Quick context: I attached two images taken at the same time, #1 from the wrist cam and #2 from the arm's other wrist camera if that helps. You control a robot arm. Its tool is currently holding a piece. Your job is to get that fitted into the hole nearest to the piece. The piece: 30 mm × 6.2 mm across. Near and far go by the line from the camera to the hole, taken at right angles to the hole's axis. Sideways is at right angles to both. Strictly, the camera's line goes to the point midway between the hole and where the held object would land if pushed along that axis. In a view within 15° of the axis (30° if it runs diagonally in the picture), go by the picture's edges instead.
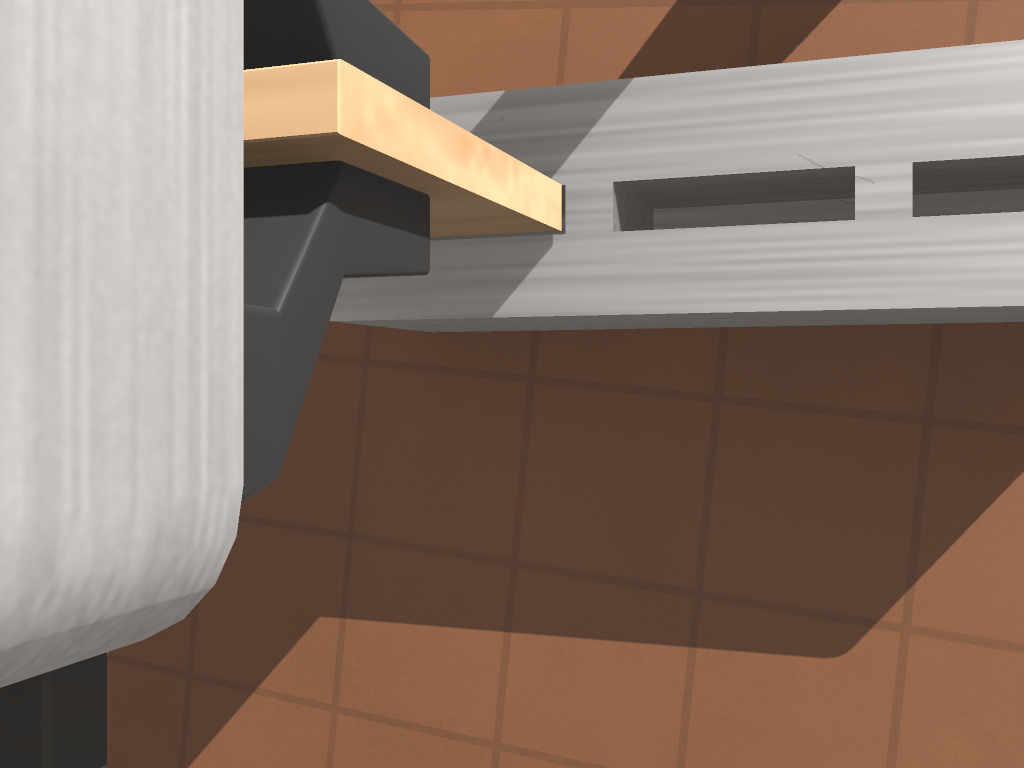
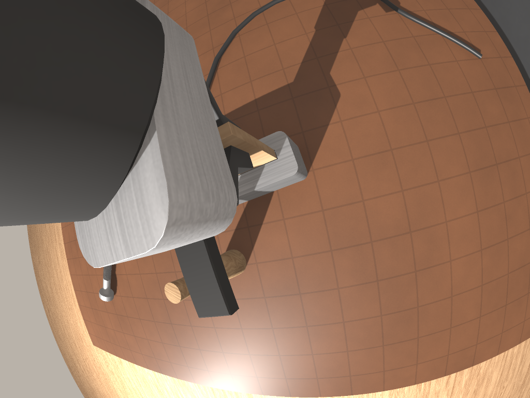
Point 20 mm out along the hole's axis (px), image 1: (396, 191)
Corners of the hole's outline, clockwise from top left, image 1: (361, 198), (565, 184), (565, 234), (361, 244)
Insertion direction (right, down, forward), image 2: [0.34, 0.00, 0.94]
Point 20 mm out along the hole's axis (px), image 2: (242, 158)
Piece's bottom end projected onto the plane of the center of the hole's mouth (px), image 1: (460, 215)
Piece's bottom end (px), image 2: (254, 163)
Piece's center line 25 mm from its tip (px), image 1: (373, 182)
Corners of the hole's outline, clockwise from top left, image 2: (234, 167), (274, 149), (278, 159), (237, 176)
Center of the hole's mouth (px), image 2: (255, 163)
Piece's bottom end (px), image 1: (457, 214)
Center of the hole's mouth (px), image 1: (460, 215)
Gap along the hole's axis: 1.0 mm
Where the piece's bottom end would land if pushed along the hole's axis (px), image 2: (255, 163)
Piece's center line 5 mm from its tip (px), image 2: (251, 161)
